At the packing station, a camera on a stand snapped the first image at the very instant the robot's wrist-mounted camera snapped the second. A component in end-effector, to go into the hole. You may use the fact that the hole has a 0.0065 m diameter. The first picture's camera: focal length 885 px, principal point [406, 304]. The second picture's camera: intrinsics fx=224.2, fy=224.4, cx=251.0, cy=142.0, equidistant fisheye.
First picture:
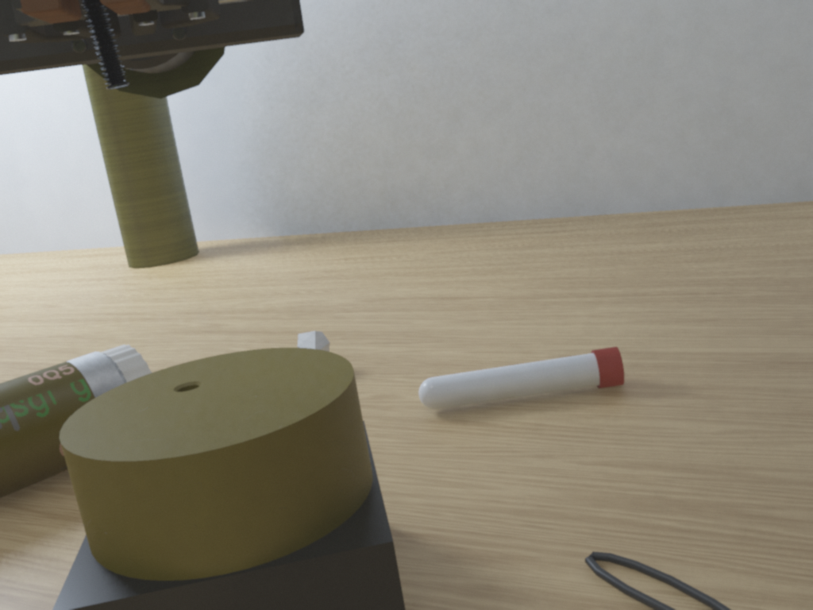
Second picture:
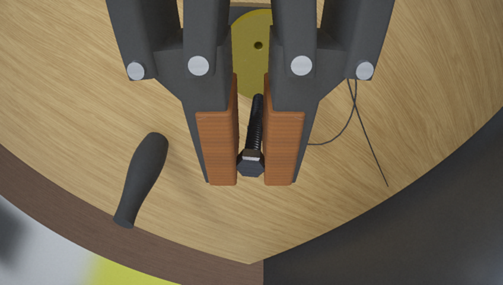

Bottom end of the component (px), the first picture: [118, 87]
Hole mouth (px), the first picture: [187, 386]
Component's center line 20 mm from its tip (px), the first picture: [94, 8]
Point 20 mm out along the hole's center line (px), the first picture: [172, 319]
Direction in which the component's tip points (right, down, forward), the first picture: [0.22, 0.94, 0.26]
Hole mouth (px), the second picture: [258, 45]
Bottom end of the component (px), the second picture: [259, 98]
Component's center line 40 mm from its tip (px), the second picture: [251, 159]
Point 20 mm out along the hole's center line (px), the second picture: [258, 53]
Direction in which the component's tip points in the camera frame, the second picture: [0.09, -0.66, 0.75]
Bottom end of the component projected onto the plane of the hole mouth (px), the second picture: [258, 46]
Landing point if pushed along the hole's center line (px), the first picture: [187, 386]

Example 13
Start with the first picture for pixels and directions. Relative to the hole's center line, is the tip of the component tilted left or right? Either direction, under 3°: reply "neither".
Right

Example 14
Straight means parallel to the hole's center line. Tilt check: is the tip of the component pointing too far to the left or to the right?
right
